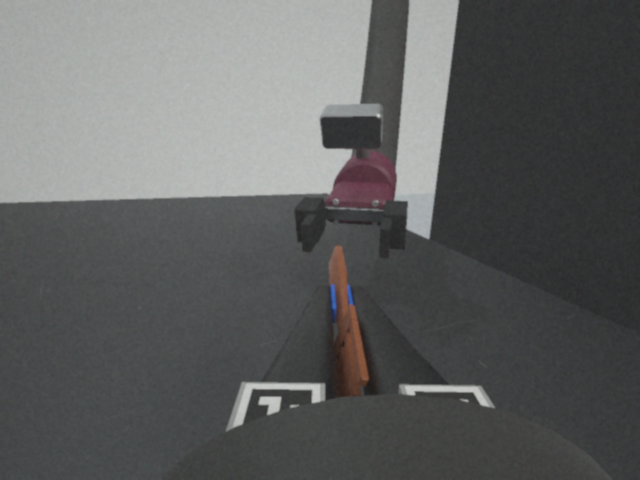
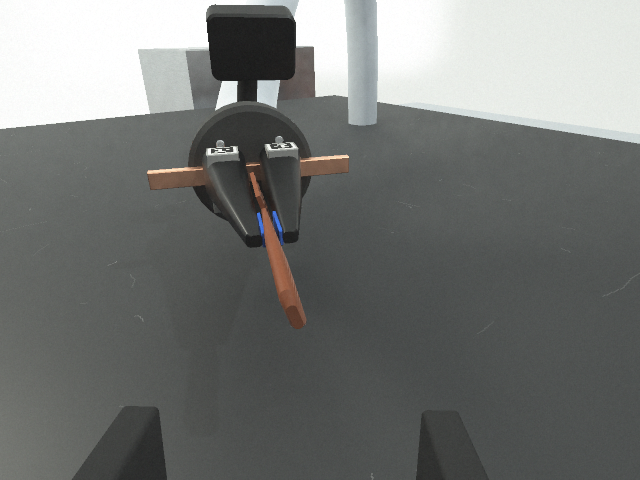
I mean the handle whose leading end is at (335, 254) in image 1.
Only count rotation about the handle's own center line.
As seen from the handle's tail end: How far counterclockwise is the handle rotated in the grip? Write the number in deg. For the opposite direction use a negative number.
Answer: -16.7
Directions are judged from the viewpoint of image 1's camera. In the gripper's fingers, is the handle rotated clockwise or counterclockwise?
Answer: Clockwise
